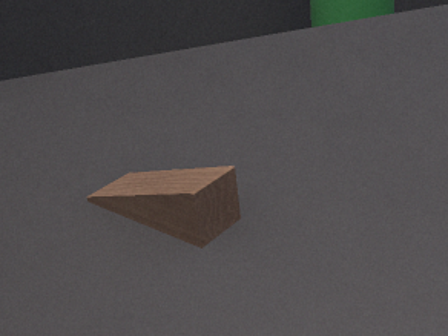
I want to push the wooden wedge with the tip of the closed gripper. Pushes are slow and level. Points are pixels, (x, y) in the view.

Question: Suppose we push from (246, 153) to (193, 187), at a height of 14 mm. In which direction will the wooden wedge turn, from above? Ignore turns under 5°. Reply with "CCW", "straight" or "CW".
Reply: CW
